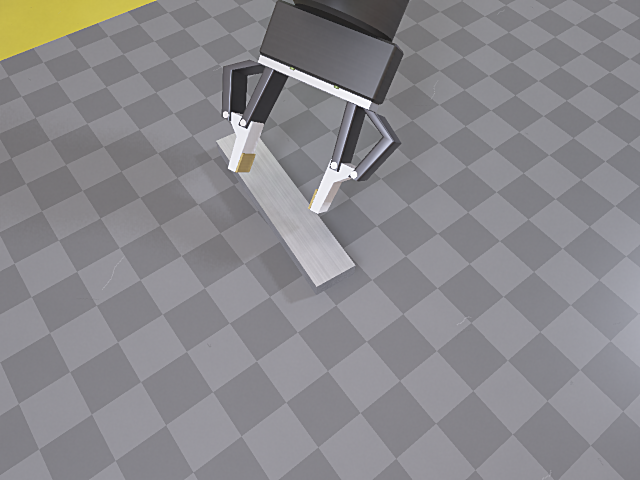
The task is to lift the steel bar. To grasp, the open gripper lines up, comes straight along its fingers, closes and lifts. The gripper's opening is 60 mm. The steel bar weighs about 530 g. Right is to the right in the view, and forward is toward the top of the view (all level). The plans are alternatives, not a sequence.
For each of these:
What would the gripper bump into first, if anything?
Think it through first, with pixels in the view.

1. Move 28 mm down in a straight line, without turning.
Path of the gripper's tip: (277, 189) to (279, 211)
Height above the table: 33 mm to 5 mm
After 13 mm, a finger hits the steel bar at (243, 179).
Answer: The steel bar

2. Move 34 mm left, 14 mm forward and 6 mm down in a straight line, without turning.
Path of the gripper's tip: (277, 189) to (232, 179)
Height above the table: 33 mm to 27 mm
Nothing is in the way.
Answer: Nothing

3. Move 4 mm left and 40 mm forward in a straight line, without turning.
Path of the gripper's tip: (277, 189) to (274, 147)
Height above the table: 33 mm to 33 mm
Nothing is in the way.
Answer: Nothing
